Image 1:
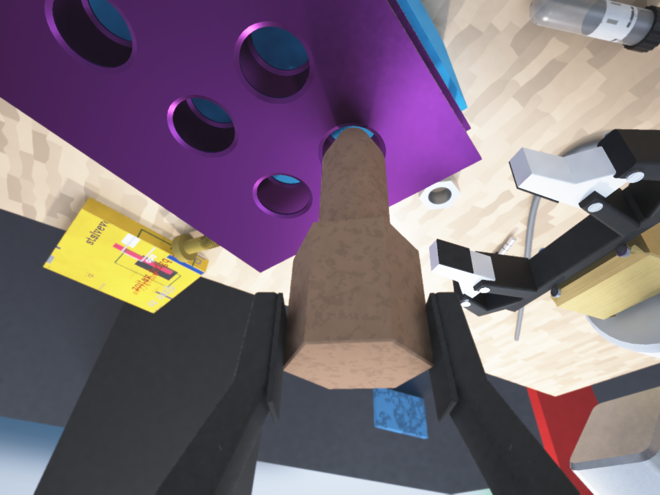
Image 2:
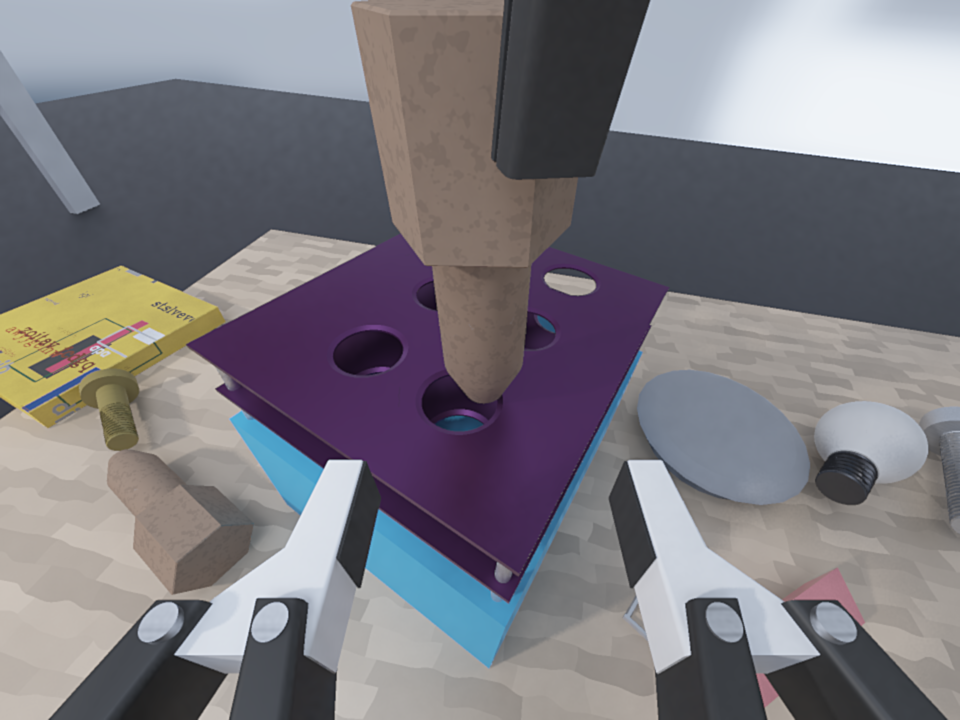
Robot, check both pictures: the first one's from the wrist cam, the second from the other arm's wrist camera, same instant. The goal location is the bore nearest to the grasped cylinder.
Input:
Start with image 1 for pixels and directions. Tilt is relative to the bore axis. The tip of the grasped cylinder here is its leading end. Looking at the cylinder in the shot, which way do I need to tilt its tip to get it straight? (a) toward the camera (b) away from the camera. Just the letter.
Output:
b

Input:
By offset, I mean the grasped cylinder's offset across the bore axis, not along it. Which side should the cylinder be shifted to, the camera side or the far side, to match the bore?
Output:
The far side, 9 mm.

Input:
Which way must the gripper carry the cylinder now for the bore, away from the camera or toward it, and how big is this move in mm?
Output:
Away from the camera, 9 mm.
